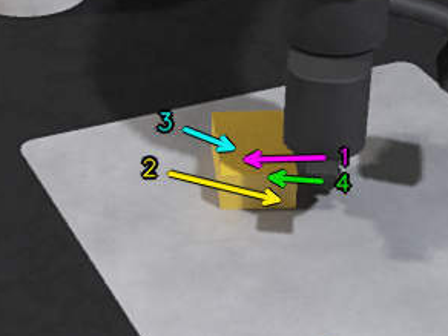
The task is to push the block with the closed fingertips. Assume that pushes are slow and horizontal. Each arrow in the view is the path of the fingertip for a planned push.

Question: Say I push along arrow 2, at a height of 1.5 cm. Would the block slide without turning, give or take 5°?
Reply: No
